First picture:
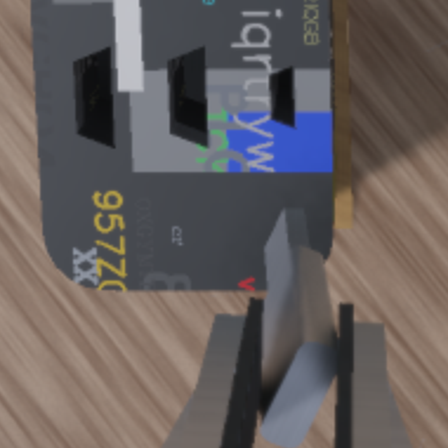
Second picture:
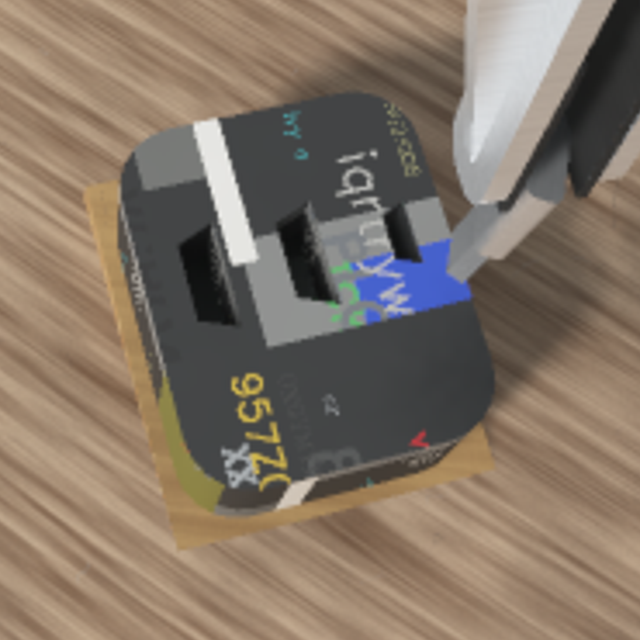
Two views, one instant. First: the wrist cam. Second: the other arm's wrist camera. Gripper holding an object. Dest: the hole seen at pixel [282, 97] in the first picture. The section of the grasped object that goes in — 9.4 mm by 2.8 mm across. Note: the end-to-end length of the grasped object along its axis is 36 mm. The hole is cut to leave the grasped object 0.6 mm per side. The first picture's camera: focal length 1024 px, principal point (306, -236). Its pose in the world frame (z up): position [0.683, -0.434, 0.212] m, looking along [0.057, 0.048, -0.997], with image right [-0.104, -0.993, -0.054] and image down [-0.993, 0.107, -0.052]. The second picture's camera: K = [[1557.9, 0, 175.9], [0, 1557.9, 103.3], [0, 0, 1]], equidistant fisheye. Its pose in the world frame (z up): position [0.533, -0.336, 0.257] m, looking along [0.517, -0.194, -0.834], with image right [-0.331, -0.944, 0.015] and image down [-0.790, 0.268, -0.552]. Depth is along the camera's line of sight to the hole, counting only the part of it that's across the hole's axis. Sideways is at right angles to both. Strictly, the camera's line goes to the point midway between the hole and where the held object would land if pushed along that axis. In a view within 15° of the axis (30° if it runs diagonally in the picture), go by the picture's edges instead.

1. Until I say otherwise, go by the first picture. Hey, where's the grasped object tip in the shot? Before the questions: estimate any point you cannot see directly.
(282, 230)

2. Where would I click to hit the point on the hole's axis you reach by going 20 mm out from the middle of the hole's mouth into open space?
(273, 151)

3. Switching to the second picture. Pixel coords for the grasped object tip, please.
(457, 254)

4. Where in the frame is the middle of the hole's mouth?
(400, 234)

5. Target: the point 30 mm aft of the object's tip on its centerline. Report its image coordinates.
(532, 174)

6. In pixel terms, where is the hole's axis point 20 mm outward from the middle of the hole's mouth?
(424, 189)

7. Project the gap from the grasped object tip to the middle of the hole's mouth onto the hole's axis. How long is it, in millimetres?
21.6 mm

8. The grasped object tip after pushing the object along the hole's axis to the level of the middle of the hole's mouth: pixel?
(428, 298)

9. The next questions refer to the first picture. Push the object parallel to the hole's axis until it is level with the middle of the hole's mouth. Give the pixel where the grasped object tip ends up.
(291, 162)

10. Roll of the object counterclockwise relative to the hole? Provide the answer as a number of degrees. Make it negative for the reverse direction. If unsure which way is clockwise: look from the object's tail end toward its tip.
-27

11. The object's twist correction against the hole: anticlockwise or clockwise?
The twist correction is anticlockwise.

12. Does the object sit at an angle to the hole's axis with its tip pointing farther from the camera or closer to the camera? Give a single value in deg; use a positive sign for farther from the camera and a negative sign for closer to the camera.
1

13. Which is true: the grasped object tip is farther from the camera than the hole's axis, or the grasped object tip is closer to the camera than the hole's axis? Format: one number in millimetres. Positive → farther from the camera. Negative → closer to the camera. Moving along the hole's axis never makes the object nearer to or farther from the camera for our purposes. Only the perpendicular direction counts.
11.6

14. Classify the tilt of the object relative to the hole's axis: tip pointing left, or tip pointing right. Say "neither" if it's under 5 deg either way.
left

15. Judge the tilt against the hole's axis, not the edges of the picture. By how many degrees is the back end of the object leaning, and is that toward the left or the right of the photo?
8°, toward the right.
